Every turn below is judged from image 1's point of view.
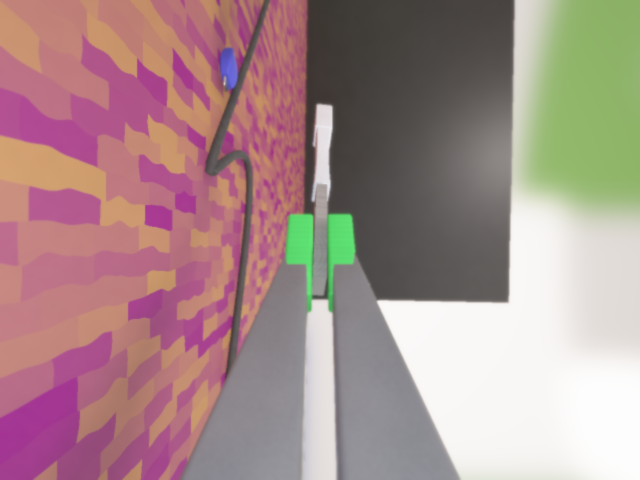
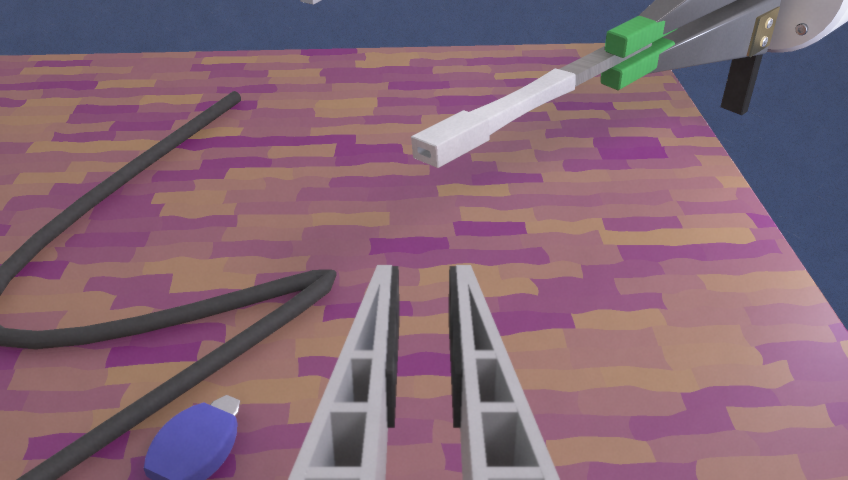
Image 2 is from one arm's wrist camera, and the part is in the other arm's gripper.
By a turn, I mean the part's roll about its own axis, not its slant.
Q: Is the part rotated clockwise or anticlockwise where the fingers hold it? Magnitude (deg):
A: Clockwise, 6 degrees

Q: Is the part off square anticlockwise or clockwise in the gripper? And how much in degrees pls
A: Clockwise, 6 degrees
